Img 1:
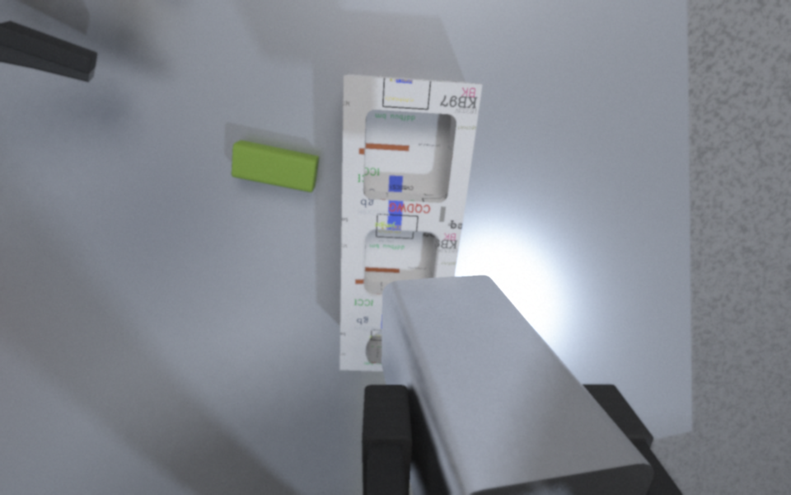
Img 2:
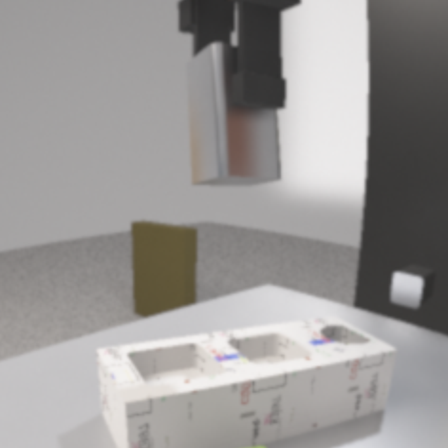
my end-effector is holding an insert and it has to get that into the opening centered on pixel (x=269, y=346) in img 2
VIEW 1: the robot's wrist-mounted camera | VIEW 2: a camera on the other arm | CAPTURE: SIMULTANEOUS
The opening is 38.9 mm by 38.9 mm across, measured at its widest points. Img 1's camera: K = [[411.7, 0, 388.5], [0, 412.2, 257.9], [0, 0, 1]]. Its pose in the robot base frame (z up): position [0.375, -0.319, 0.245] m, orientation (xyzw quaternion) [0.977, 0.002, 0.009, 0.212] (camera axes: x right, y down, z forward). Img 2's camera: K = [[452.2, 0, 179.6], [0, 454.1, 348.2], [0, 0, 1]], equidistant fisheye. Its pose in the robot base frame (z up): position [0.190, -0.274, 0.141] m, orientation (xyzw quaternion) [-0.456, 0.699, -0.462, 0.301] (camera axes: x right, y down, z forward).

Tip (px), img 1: (436, 326)
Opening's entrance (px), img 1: (400, 265)
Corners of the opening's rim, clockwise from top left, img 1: (365, 230), (439, 233), (431, 297), (363, 294)
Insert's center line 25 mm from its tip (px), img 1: (462, 379)
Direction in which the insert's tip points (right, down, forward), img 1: [-0.18, -0.43, 0.89]
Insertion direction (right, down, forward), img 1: [-0.02, -0.42, 0.91]
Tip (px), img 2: (235, 181)
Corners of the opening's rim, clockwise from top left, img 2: (224, 339), (279, 331), (316, 354), (257, 365)
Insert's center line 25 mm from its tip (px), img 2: (233, 134)
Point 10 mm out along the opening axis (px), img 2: (270, 330)
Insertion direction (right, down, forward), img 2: [0.00, 0.92, 0.39]
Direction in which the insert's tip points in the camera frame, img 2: [0.05, 0.97, 0.24]
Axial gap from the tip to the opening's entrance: 91 mm
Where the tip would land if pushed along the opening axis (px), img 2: (230, 348)
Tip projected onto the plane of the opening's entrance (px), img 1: (415, 227)

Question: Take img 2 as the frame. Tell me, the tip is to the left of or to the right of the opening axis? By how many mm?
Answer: Left, 22 mm

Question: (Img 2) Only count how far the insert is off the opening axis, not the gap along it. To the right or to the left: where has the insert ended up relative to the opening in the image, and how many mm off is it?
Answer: To the left, 22 mm

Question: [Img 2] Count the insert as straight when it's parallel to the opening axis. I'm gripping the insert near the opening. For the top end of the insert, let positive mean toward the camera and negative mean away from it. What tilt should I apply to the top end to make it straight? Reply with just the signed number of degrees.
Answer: 8

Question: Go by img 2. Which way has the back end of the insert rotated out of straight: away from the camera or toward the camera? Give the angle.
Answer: Away from the camera, 8°

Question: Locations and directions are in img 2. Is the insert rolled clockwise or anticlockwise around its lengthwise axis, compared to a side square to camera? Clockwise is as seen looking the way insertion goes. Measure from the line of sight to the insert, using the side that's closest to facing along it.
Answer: Anticlockwise

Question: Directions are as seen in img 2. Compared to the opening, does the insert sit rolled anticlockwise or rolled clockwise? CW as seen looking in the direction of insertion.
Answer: Anticlockwise

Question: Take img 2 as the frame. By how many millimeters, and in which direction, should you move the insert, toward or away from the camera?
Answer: 6 mm away from the camera

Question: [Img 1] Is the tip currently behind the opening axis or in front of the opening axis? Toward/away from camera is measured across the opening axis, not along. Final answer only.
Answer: In front

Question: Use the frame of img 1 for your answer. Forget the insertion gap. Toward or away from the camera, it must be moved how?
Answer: Away from the camera
